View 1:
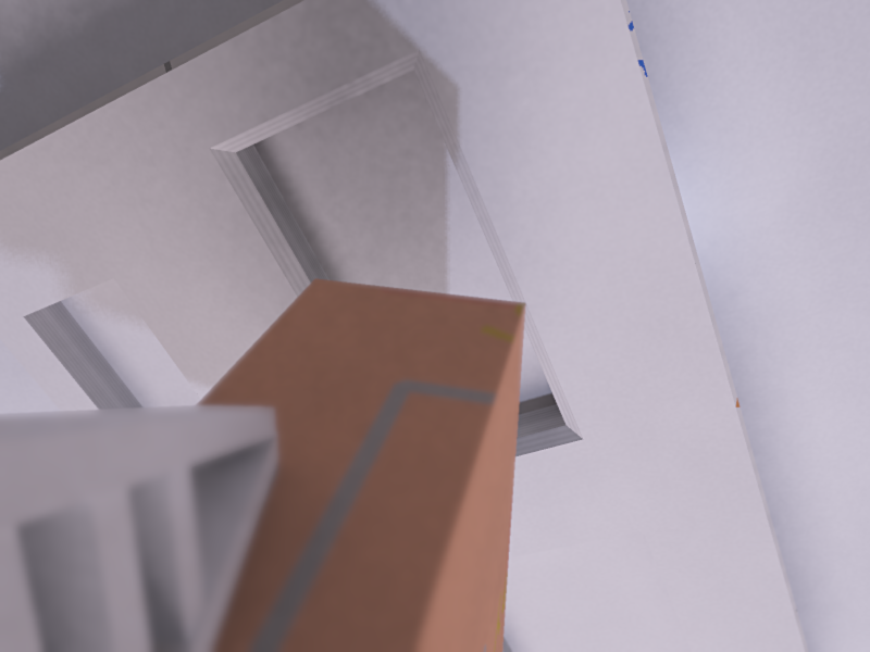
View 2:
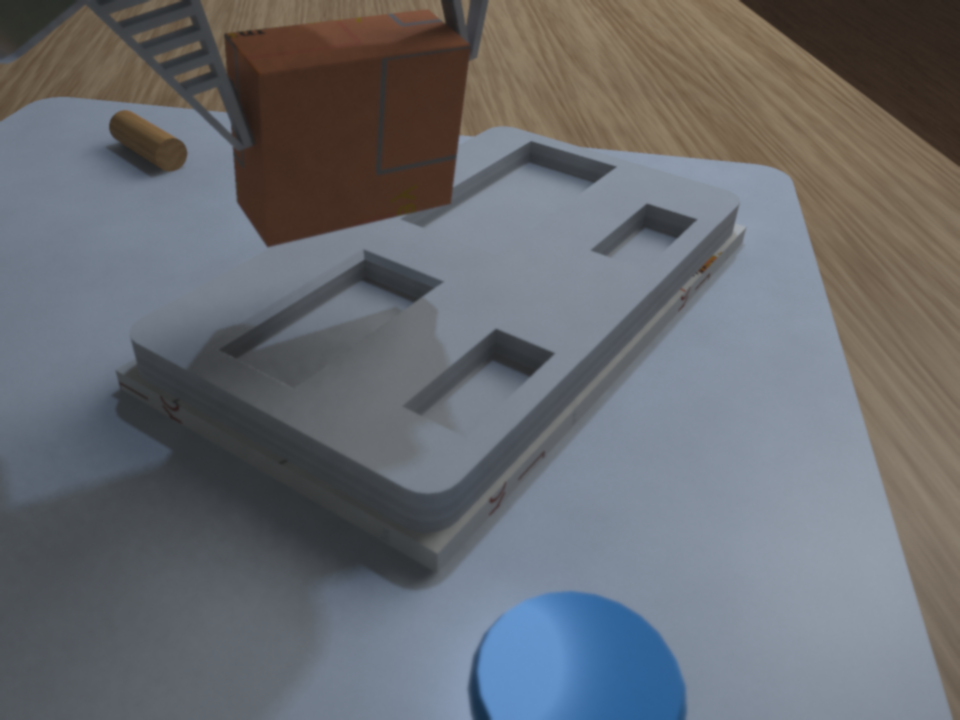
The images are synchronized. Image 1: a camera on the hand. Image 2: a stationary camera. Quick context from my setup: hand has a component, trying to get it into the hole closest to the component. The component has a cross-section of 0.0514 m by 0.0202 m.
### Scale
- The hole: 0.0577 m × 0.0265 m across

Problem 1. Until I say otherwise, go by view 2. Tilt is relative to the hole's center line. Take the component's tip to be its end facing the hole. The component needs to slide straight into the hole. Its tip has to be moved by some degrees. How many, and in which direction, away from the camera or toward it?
7.8 degrees, toward the camera.
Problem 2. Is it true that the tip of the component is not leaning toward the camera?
Yes
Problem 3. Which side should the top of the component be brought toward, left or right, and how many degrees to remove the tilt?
Left, 4.1°
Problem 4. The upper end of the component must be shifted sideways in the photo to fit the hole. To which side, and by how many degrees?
Left, 4.1°
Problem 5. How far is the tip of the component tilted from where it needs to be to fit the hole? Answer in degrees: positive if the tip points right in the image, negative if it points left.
-4.1°
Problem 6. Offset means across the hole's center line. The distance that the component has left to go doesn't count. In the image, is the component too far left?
No
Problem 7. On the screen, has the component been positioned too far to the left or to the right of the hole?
It has been positioned too far to the right.
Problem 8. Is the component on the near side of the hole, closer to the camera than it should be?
No
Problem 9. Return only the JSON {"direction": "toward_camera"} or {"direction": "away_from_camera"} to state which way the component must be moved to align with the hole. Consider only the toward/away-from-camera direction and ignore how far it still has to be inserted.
{"direction": "toward_camera"}
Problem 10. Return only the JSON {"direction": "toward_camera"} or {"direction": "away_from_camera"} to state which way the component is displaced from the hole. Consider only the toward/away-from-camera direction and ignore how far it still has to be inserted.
{"direction": "away_from_camera"}
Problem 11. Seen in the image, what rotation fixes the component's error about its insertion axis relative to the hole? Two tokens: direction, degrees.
anticlockwise 23.5
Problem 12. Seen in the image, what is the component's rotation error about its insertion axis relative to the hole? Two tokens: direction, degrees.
clockwise 23.5
